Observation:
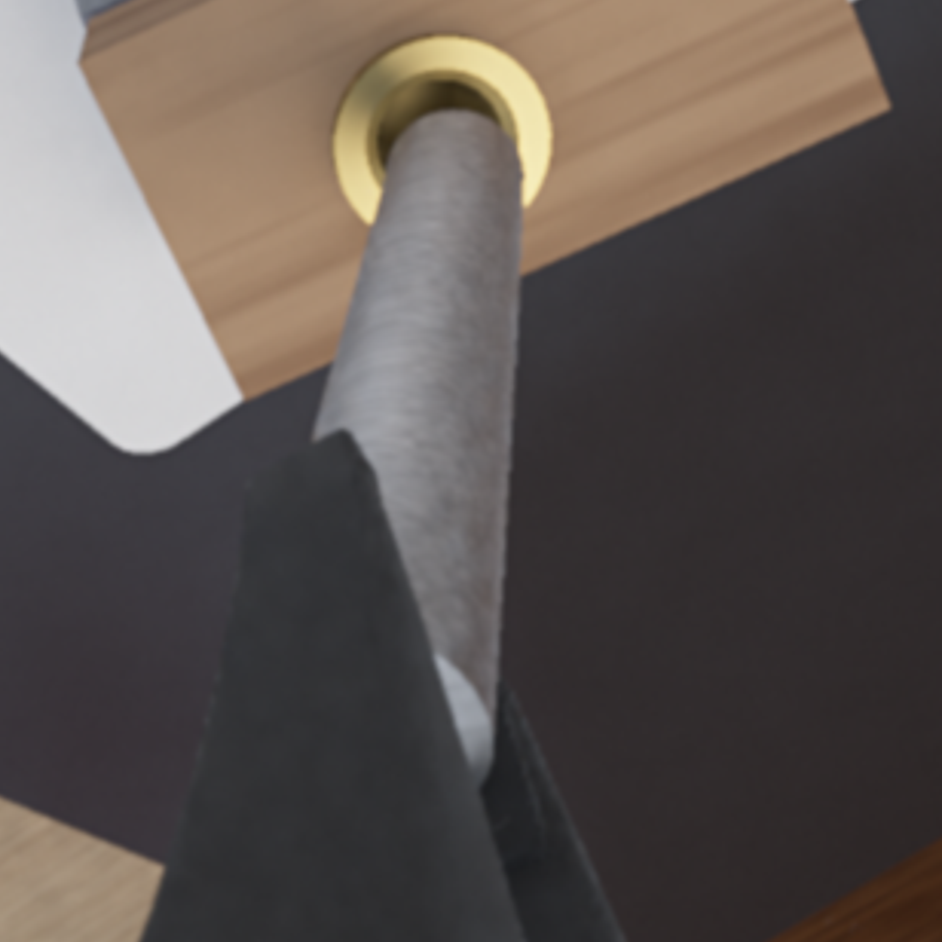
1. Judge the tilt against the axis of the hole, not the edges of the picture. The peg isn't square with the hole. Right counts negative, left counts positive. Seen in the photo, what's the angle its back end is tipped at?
14.9°

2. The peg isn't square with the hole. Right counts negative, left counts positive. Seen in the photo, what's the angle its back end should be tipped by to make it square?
-14.9°

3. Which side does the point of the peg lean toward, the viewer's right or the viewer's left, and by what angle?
The viewer's right, 14.9°

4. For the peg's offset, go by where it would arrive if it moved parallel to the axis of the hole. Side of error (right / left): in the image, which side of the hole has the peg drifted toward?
Left

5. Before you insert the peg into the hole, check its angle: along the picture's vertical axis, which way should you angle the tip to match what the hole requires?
Down

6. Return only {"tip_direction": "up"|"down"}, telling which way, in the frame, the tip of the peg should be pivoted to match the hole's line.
{"tip_direction": "down"}
